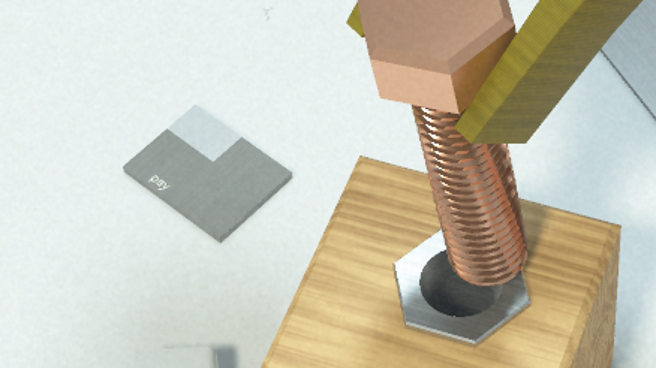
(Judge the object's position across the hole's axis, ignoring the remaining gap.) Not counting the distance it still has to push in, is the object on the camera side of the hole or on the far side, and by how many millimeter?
On the far side, 5.6 mm.
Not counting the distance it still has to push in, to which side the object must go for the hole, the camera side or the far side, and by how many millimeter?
To the camera side, 5.6 mm.
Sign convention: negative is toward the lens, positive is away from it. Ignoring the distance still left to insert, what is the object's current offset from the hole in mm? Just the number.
5.6
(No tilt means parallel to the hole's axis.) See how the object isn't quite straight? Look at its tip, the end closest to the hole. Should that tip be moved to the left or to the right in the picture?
Left
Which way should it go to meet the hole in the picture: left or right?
Left
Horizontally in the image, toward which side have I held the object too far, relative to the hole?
The right.
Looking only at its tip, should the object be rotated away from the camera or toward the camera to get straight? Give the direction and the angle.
Toward the camera, 1.5°
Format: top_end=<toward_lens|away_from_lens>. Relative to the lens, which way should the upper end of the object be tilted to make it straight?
top_end=away_from_lens
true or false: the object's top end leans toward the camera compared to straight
true
